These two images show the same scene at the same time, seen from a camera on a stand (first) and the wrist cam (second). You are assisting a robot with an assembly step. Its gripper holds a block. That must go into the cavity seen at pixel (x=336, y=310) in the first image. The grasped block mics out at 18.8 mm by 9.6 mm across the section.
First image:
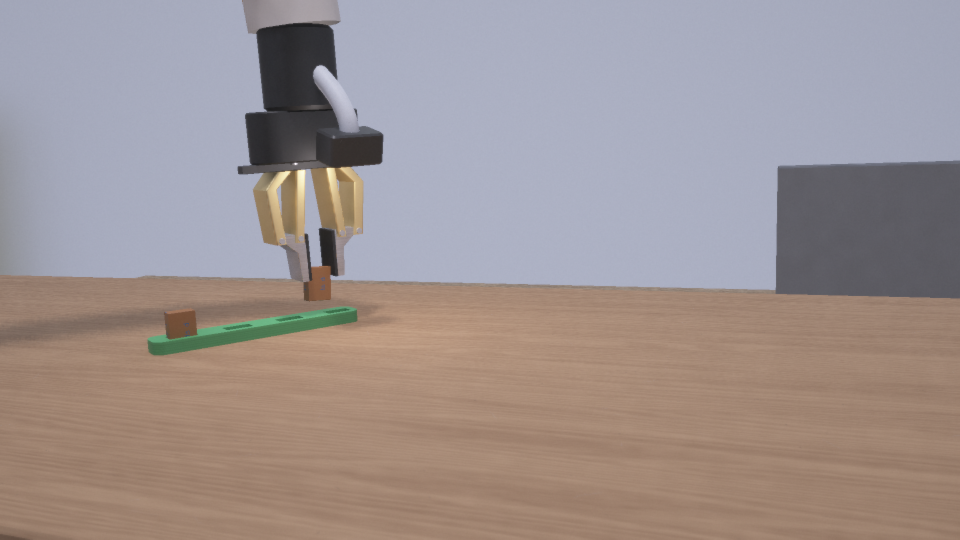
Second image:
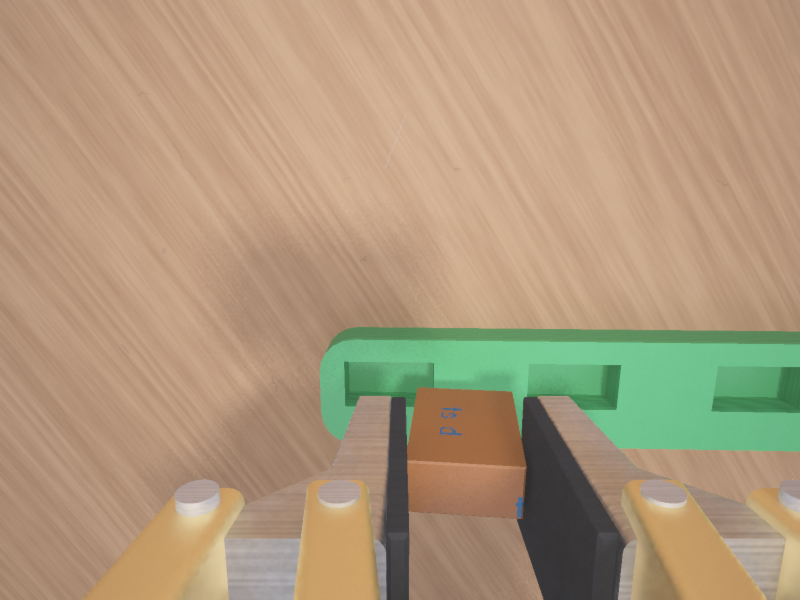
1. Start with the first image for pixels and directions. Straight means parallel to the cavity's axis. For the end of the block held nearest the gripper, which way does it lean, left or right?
right
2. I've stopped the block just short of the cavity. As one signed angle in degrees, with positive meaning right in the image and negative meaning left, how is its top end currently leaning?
3°
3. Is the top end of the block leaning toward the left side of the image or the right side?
Right side
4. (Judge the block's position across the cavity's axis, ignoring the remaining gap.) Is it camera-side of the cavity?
Yes.
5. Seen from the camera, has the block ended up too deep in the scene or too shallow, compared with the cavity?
Too shallow
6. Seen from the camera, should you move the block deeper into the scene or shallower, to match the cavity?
Deeper
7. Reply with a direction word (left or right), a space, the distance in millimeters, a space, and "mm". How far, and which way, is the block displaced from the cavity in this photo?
left 15 mm
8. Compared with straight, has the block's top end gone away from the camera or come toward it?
Away
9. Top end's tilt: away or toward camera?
away
